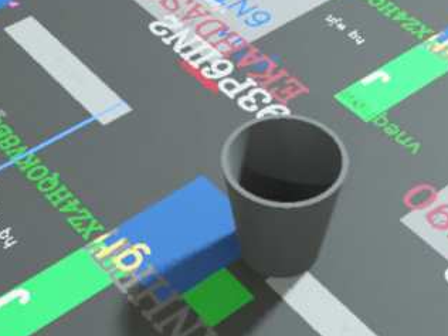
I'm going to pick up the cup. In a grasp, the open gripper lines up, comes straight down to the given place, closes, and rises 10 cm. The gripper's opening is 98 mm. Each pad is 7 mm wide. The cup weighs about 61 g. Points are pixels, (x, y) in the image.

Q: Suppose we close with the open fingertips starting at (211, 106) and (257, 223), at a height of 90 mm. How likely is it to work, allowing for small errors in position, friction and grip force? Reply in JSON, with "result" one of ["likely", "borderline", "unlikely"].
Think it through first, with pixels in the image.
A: Way in: clear.
Between the pads: nothing. They close 5 mm short of it.
Answer: {"result": "unlikely"}
